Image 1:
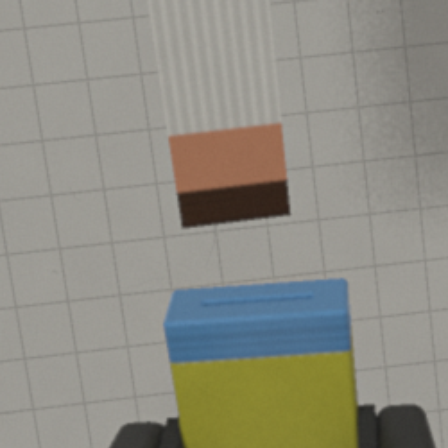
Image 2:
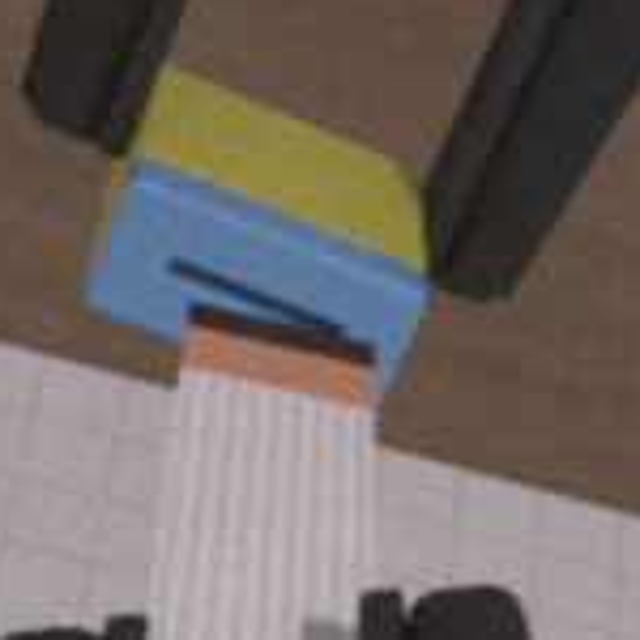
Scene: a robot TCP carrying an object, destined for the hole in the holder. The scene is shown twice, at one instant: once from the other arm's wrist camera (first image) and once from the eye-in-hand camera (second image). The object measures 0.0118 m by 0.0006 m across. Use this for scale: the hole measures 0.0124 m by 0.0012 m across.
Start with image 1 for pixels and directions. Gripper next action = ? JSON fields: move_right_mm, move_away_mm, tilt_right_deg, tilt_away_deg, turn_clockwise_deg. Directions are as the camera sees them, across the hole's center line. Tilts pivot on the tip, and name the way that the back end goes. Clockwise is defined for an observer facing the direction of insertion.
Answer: {"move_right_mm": 1.2, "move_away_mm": 3.3, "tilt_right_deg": 0, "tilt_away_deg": 0, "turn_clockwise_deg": 9}
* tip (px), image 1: [236, 221]
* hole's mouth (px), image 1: [257, 299]
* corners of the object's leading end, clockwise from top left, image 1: [181, 227], [290, 213], [290, 215], [181, 229]
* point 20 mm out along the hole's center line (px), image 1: [235, 125]
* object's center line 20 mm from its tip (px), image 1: [212, 28]
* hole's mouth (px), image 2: [255, 302]
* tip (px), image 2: [282, 326]
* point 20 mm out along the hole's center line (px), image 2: [244, 430]
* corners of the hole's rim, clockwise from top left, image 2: [170, 259], [345, 329], [338, 345], [164, 274]
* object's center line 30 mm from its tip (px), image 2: [266, 542]
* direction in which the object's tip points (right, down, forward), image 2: [-0.04, -0.52, 0.85]
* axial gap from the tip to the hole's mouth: 11 mm
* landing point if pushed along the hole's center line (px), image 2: [286, 262]
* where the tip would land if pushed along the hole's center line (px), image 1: [248, 312]
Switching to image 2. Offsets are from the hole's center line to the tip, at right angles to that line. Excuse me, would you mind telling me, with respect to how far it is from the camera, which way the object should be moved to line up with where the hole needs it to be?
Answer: Farther from the camera
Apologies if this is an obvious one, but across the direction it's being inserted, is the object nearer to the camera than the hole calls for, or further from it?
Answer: nearer
